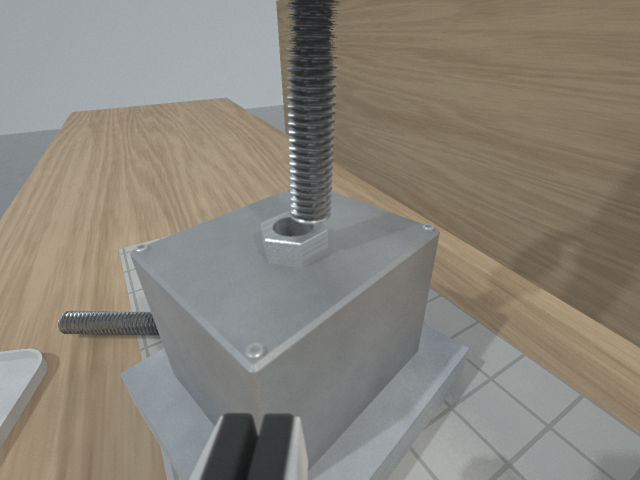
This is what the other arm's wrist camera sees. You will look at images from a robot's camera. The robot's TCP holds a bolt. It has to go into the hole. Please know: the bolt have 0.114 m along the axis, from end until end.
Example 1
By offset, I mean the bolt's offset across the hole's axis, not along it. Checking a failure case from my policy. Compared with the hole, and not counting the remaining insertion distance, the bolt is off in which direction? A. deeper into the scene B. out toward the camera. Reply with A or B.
B
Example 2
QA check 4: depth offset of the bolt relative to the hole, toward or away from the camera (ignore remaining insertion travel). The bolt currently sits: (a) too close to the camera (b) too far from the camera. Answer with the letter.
a
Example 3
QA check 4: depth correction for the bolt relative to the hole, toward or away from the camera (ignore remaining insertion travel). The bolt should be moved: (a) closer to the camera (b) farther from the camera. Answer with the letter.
b
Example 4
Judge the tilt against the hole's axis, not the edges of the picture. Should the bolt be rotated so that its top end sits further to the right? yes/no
no
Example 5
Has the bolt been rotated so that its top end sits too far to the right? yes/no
yes
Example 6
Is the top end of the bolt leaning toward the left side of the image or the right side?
Right side
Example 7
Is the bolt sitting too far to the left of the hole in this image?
No
